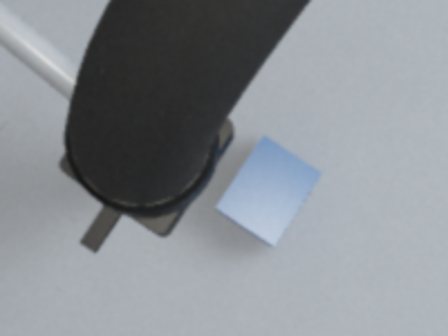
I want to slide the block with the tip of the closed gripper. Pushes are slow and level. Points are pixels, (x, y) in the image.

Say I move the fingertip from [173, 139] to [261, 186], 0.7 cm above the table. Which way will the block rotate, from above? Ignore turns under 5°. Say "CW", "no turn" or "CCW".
no turn
